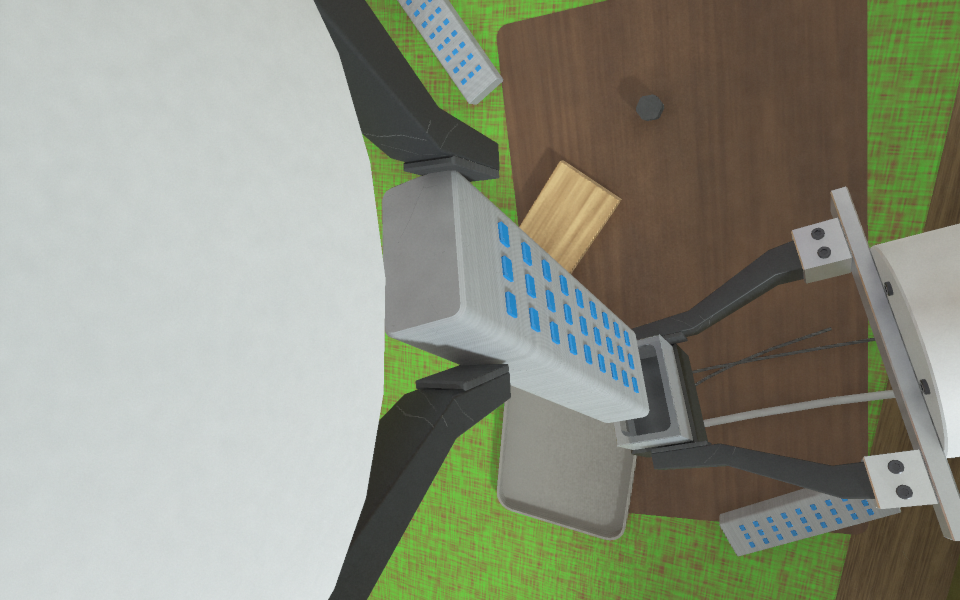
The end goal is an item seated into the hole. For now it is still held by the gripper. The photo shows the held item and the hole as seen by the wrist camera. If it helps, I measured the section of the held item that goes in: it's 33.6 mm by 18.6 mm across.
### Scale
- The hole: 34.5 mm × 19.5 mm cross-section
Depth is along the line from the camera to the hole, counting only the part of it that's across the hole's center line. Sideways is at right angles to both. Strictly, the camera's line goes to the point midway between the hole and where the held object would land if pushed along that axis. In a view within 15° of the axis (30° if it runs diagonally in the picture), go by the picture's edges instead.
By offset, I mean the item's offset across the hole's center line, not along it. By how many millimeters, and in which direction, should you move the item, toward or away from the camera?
5 mm toward the camera

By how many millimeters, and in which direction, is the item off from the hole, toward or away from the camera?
5 mm away from the camera

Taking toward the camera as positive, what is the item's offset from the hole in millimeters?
-5 mm

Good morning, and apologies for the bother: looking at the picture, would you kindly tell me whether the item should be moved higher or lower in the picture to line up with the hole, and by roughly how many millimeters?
Lower, by 1 mm

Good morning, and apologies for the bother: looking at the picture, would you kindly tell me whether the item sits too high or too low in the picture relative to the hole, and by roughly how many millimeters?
Too high, by 1 mm

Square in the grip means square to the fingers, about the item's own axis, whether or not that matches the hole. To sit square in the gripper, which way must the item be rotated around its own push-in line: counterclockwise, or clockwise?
It must be rotated clockwise, by 14 degrees.

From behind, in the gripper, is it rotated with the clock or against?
against
